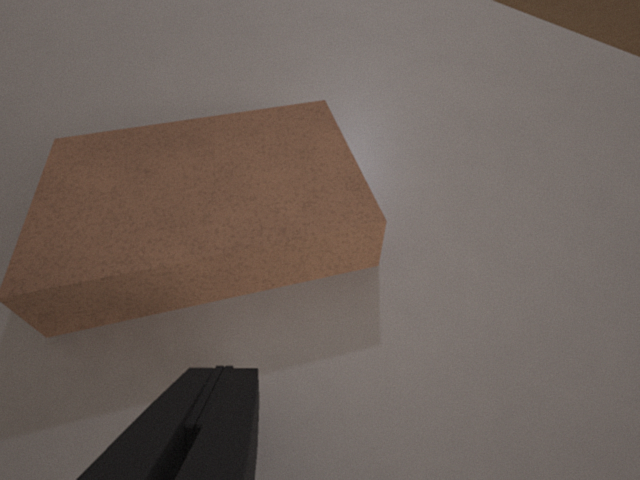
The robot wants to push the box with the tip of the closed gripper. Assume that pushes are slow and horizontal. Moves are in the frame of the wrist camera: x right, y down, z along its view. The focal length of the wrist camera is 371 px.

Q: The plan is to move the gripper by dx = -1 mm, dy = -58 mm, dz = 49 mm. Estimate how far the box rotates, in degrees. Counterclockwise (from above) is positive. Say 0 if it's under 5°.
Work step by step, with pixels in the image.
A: The push goes from (226, 380) to (255, 188).
In the image, it goes mostly up.
The center of mass is at (208, 199).
The push's line passes right of the center of mass.
Pushing up, right of the center of mass, turns it counterclockwise.
Answer: 19

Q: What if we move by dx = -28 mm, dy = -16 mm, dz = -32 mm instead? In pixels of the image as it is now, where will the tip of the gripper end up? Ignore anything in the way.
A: (26, 358)
